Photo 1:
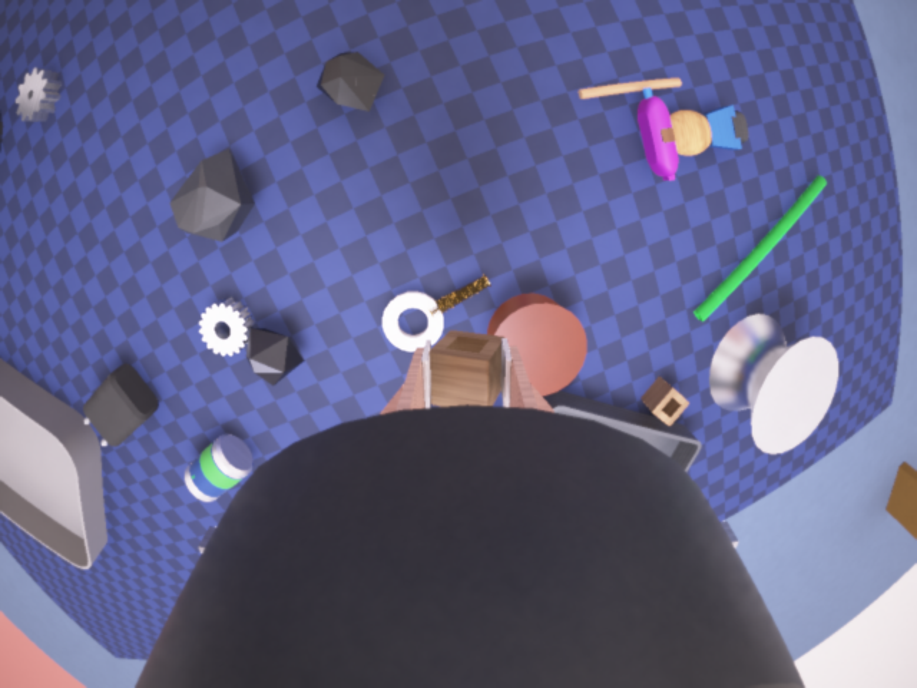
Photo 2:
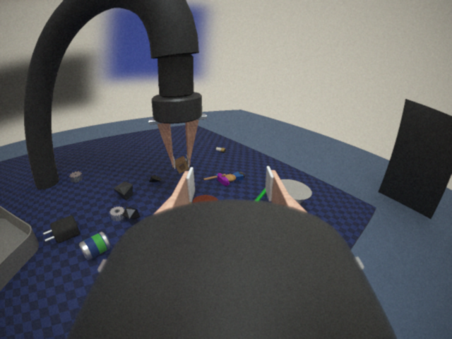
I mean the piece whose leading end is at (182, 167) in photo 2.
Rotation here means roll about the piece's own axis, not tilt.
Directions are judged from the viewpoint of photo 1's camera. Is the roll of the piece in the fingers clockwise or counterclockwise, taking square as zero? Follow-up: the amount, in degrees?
19.8° clockwise
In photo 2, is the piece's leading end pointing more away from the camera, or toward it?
Toward
